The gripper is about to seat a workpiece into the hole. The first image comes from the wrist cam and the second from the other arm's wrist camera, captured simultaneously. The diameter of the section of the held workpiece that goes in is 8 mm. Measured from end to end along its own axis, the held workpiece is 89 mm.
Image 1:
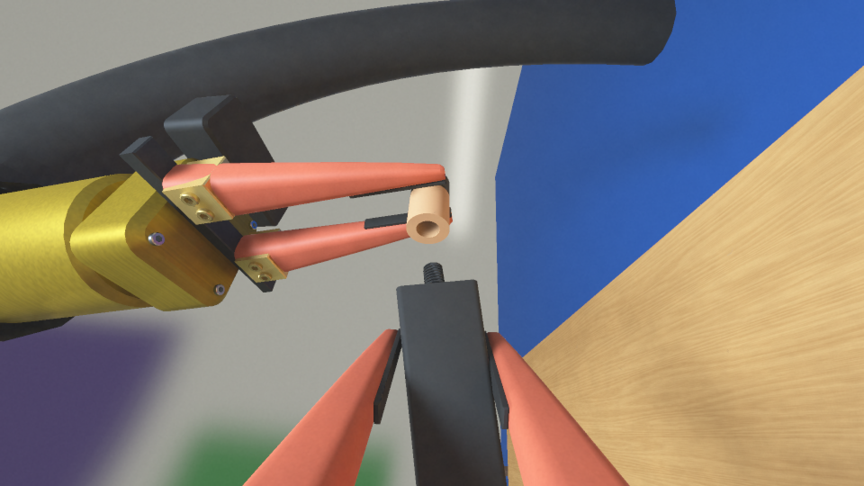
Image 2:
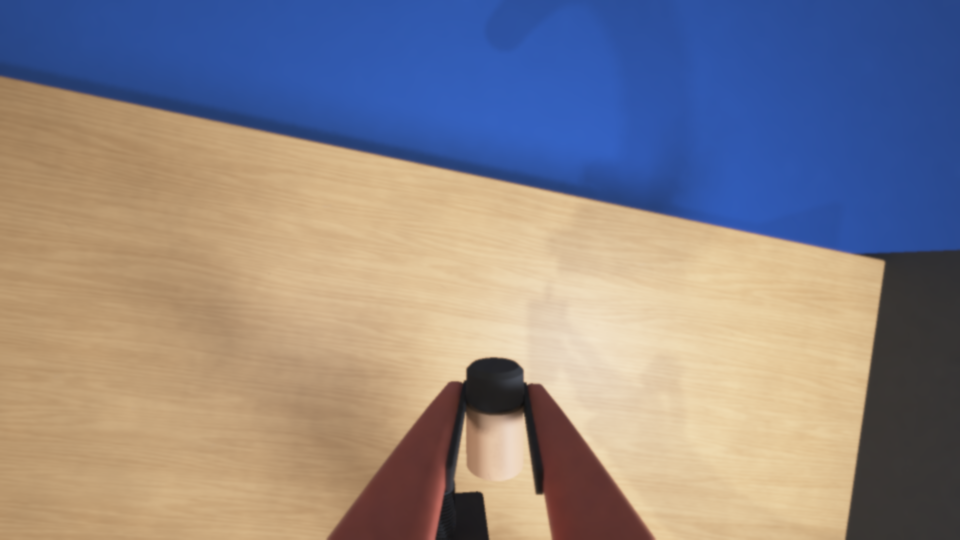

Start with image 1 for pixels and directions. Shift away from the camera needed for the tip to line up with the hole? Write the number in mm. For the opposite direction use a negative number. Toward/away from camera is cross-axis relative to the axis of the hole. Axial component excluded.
-15.2
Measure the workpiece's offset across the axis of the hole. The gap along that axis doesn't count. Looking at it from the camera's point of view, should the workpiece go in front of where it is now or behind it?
front
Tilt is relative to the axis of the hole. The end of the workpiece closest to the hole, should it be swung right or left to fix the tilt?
It should be swung right.
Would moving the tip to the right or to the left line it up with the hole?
Left
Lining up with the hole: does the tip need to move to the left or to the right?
Left
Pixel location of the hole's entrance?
(427, 229)
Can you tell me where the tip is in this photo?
(432, 267)
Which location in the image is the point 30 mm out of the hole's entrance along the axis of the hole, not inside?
(423, 297)
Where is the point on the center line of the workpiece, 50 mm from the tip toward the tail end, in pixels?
(449, 402)
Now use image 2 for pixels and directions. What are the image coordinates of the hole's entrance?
(494, 462)
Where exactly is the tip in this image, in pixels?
(442, 483)
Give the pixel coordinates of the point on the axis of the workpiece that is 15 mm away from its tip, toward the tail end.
(442, 526)
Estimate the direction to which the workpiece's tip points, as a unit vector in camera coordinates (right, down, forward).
[0.01, -0.98, -0.19]
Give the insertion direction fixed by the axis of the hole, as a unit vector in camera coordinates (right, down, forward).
[0.00, -1.00, -0.05]
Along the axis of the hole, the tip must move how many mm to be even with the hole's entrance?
6.5 mm
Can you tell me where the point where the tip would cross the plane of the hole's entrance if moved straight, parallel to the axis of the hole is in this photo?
(441, 461)
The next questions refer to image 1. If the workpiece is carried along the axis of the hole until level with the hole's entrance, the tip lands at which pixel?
(433, 255)
